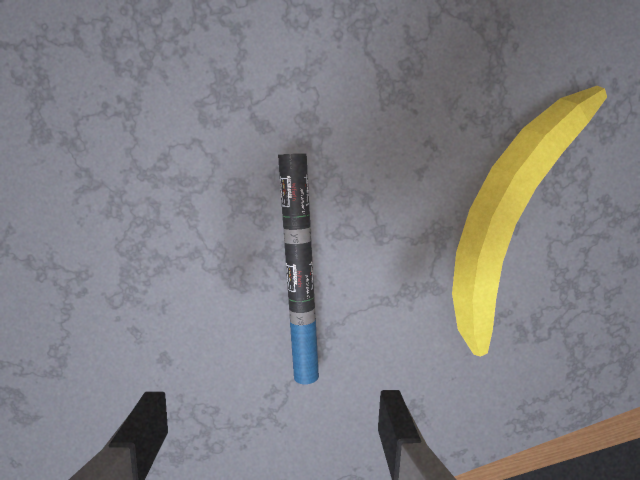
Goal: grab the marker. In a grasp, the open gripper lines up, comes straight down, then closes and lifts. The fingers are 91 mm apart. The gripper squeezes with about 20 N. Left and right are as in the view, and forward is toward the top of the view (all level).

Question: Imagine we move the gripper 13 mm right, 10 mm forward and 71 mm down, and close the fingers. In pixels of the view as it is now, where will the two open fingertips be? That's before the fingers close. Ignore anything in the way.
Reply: [230, 318] and [376, 318]

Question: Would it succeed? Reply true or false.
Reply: true
